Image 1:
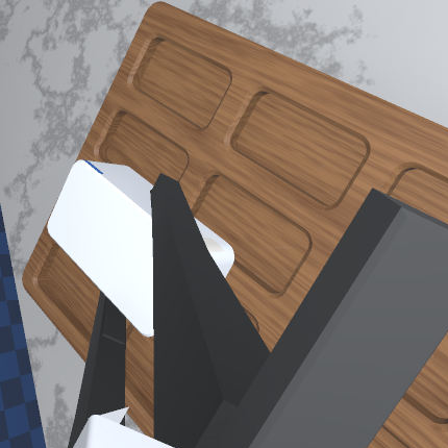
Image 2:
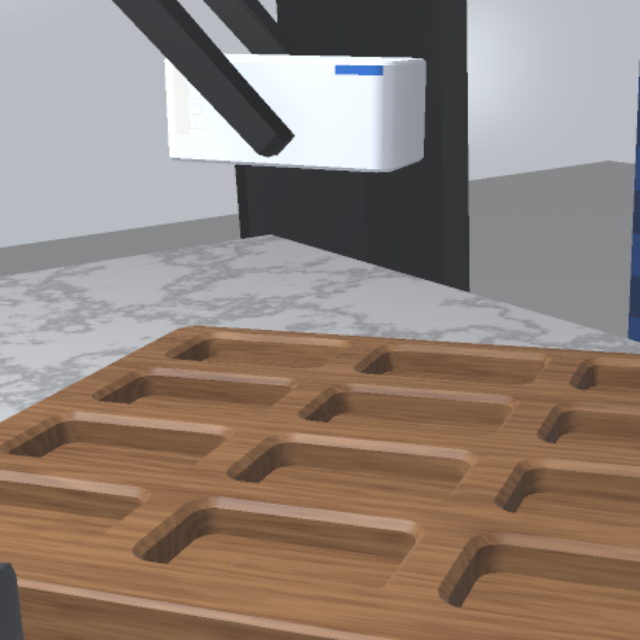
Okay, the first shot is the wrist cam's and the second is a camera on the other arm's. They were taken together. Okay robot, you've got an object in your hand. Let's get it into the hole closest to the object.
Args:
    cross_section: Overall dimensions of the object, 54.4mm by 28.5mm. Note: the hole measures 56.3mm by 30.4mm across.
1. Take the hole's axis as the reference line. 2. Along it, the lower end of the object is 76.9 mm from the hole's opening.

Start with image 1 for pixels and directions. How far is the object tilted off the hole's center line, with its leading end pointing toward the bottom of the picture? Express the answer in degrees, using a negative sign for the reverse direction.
0
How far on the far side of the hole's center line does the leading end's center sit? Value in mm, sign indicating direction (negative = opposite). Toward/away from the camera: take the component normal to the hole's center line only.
-8.9
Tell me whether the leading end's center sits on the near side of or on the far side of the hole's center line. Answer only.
near side
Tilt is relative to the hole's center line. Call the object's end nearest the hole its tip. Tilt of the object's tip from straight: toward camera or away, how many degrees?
Toward, 3°
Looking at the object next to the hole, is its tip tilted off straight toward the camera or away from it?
Its tip is tilted off toward the camera.
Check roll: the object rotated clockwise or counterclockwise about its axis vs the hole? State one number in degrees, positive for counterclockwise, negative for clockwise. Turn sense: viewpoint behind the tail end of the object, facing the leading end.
1
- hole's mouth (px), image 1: [240, 231]
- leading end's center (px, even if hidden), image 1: [156, 239]
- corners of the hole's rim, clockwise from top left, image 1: [210, 170], [312, 239], [275, 299], [181, 224]
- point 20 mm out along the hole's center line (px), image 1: [218, 231]
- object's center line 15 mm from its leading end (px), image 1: [125, 240]
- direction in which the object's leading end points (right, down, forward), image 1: [0.67, 0.11, 0.73]
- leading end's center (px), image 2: [297, 159]
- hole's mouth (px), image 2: [352, 464]
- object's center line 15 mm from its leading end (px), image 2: [296, 92]
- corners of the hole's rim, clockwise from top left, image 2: [227, 476], [278, 434], [475, 453], [440, 500]
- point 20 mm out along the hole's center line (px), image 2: [349, 390]
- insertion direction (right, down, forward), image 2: [0.04, 0.94, 0.35]
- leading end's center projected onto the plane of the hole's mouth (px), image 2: [316, 466]
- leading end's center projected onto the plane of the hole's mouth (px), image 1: [259, 235]
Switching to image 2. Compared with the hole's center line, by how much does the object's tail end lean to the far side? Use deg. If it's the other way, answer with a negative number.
0
